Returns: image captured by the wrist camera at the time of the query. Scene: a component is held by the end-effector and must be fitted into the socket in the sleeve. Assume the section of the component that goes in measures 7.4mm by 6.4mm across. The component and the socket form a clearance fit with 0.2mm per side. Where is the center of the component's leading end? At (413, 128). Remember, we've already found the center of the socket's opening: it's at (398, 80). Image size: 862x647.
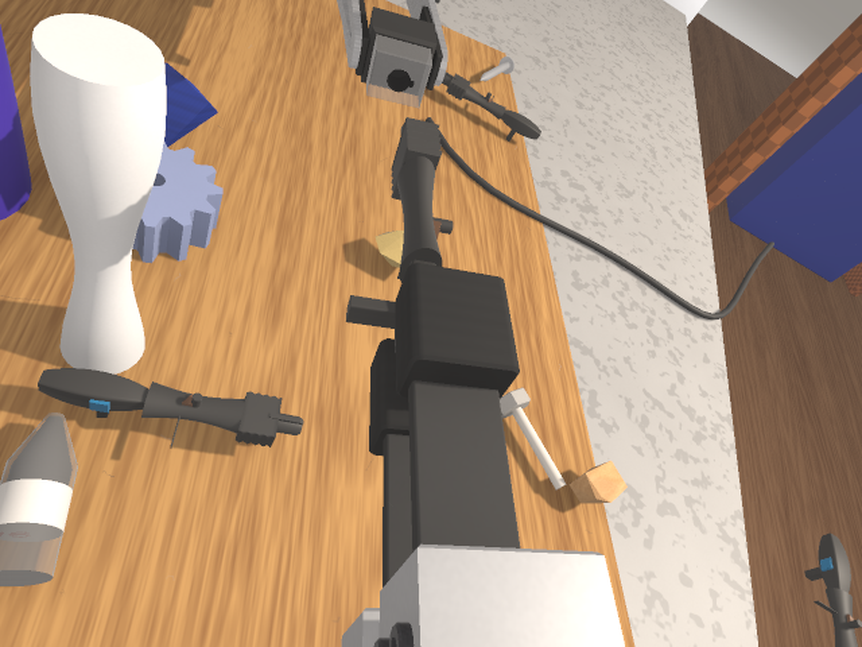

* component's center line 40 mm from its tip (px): (419, 240)
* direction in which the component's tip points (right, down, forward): [-0.05, -0.78, 0.62]
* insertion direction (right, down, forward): [-0.05, -0.77, 0.63]
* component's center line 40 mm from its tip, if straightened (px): (420, 238)
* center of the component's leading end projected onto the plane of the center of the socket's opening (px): (409, 70)

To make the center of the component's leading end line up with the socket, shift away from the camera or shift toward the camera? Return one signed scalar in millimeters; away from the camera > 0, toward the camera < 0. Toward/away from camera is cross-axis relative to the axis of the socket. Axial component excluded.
3.0

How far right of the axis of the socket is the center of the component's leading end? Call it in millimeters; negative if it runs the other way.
3.3

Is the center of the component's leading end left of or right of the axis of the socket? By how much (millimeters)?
right, 3.3 mm

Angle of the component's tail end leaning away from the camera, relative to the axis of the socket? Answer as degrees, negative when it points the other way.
1

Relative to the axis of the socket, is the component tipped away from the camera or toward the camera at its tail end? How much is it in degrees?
away, 1°
